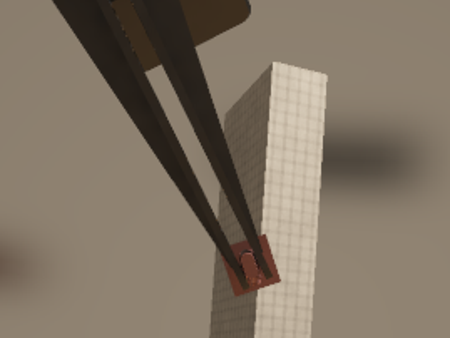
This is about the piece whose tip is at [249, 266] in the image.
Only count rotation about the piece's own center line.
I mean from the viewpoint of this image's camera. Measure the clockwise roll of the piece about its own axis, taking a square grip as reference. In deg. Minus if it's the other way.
8
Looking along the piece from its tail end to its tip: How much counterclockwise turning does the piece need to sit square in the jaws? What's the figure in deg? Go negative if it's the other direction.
-8
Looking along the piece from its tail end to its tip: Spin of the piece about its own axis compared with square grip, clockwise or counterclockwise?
Counterclockwise
